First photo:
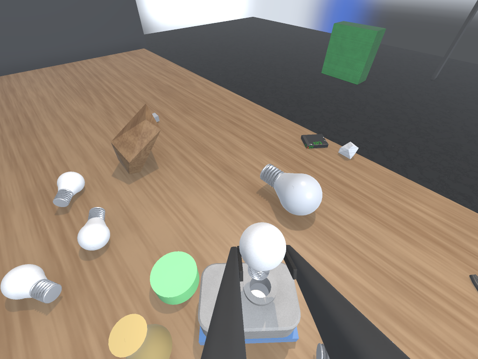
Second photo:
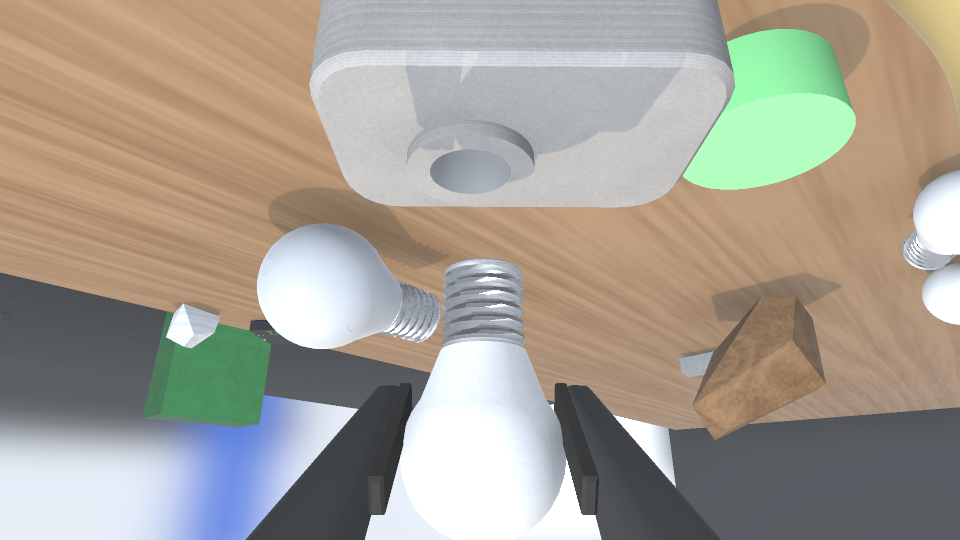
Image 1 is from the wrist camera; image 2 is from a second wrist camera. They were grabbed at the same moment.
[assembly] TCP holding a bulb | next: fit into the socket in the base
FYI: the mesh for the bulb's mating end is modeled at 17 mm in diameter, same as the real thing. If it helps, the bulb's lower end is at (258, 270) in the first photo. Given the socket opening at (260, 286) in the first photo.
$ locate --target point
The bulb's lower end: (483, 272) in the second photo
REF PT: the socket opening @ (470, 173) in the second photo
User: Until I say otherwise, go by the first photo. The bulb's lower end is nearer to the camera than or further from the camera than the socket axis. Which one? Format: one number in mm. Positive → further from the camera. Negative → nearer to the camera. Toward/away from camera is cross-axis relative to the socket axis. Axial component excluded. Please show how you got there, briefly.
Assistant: The first photo: leading end at (258, 270), socket at (260, 286)
The second photo: leading end at (483, 272), socket at (470, 173)
Let g be the gap along the axis, d the offset away from the first photo's camera, and s the offset to the right in the first photo
s ≈ -3.8 mm
In the first photo it looks 10.5 mm out along the axis: 0.35 g + 0.94 d + 0.02 s = 10.5
In the second photo it looks 20.5 mm out along the axis: 0.84 g + 0.52 d - 0.14 s = 20.5
Solving: g = 21.8 mm, d = 3.1 mm
Answer: 3.1

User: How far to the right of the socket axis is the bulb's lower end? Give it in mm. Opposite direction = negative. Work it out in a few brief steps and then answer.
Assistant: Leading end at (258, 270), socket at (260, 286)
Gap along the axis ≈ 21.8 mm
Pushed straight in, it lands at (256, 281)
Its miss has a component of 4.6 px to the left
Scale that way ≈ 1.22 px/mm
Offset = 4.6 / 1.22 = 3.8 mm
Answer: -3.8
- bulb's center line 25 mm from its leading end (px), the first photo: (261, 254)
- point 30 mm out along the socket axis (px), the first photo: (263, 270)
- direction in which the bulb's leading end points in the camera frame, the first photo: [-0.01, 0.72, 0.70]
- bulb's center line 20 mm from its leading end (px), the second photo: (483, 367)
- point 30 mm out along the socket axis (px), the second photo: (469, 303)
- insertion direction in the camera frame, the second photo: [0.00, -0.92, 0.39]
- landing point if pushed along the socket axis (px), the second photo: (483, 182)
